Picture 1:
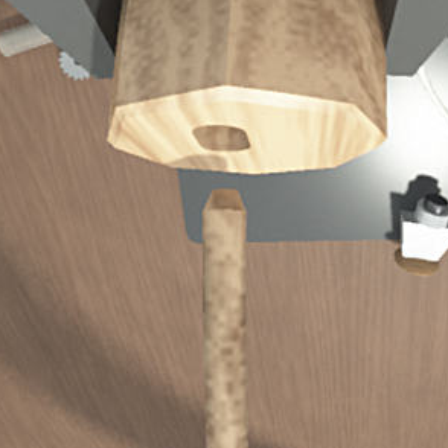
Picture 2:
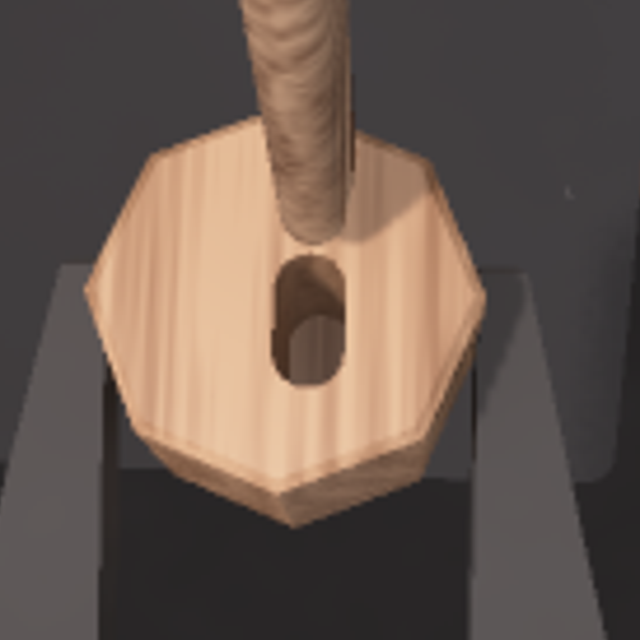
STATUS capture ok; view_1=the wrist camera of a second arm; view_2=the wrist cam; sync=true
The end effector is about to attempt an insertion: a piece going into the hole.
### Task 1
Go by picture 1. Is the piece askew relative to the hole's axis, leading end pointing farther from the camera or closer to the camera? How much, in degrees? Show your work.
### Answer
If it were straight, the piece would be seen about 79° from end-on
It's seen about 84° from end-on
Its rear end leans 84 - 79 = 5° farther from the camera, so its leading end points closer to the camera
Answer: 5° closer

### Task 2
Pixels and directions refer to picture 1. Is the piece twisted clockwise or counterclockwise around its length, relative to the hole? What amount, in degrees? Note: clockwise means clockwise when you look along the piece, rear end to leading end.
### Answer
6° clockwise

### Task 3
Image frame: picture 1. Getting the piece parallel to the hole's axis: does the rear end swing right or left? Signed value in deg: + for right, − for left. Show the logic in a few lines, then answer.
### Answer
Leading end at (225, 191)
30 mm back along its center line: (225, 351)
If it were straight, that would be at (222, 352)
The difference has a component of 2.9 px right
At about 5.32 px/mm, that's 2.9 / 5.32 = 0.5 mm
Its rear end leans asin(0.5 / 30) = 1° that way, so its leading end points left
Answer: -1

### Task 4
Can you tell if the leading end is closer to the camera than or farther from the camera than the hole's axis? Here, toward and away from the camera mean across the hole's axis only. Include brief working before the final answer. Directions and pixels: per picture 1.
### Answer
Picture 1: leading end at (225, 191), hole at (222, 139)
Picture 2: leading end at (320, 195), hole at (309, 320)
Let g be the gap along the axis, d the offset away from picture 1's camera, and s the offset to the right in picture 1
s ≈ 0.9 mm
In picture 1 it looks 9.8 mm out along the axis: 0.96 g + 0.27 d = 9.8
In picture 2 it looks 14.4 mm out along the axis: 0.22 g + 0.91 d + 0.36 s = 14.4
Solving: g = 6.3 mm, d = 13.9 mm
Answer: farther

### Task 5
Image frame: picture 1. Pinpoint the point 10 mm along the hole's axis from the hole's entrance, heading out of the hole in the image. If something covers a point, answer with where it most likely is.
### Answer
(220, 198)

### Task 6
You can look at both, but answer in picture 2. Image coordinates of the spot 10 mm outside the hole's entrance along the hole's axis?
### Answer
(305, 301)

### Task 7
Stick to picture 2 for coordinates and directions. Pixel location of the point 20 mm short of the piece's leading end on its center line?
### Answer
(312, 130)

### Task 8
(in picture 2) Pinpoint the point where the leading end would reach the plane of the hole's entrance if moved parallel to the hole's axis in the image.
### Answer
(322, 209)

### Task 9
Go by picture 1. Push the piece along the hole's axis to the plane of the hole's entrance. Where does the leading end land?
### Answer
(226, 159)

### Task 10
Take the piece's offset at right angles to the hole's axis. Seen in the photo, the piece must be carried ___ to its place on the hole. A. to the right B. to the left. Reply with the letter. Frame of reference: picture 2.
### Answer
B
